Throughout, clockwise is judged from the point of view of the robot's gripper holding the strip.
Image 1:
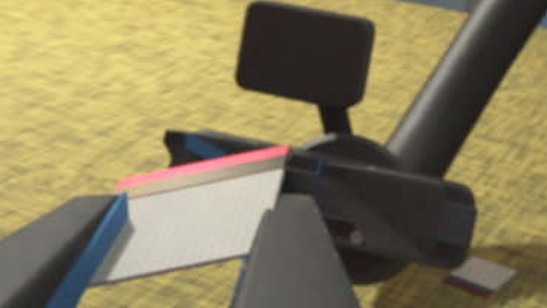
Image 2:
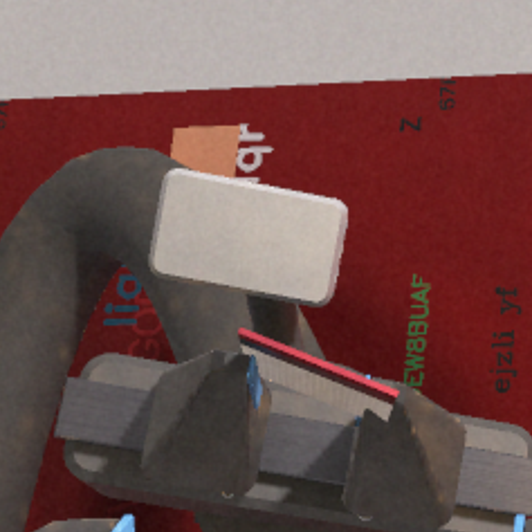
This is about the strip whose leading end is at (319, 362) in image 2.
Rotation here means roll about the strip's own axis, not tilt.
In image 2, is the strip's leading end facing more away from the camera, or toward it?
toward
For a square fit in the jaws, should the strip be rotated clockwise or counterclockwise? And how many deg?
clockwise, 12 degrees
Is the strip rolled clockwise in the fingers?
no
